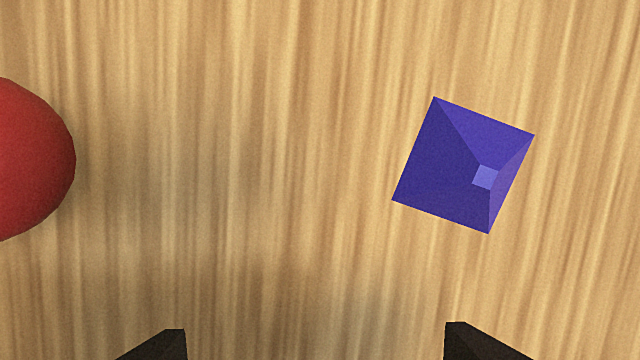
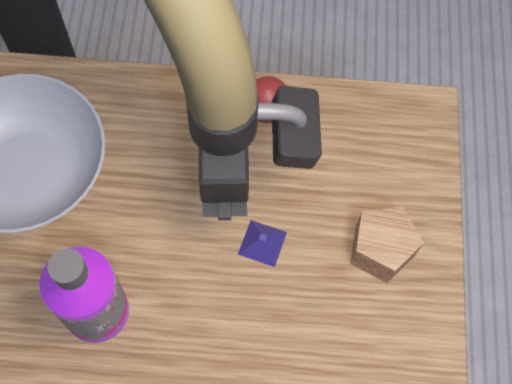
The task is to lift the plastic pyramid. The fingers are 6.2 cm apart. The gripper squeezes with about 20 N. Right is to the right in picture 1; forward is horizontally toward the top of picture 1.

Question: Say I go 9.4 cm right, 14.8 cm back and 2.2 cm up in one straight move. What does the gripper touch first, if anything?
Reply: The bottle
